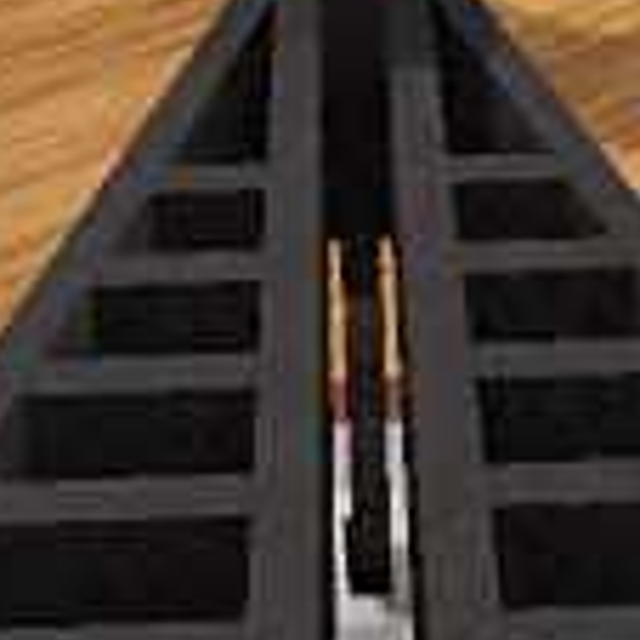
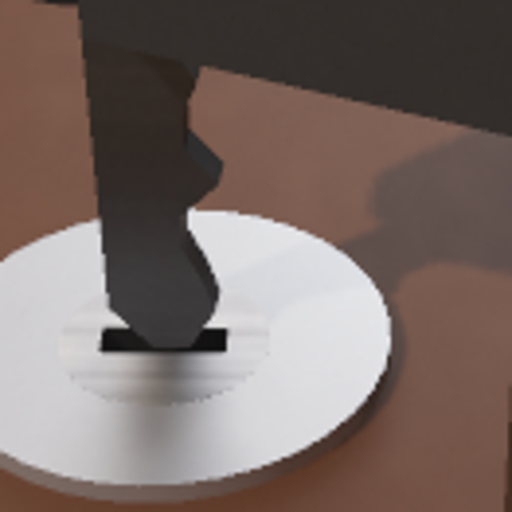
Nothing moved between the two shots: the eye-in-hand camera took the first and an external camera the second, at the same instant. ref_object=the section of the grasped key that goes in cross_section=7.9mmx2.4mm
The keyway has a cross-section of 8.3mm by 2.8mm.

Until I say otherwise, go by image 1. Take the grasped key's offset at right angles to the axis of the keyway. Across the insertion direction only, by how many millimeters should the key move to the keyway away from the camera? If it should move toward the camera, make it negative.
+0.6 mm
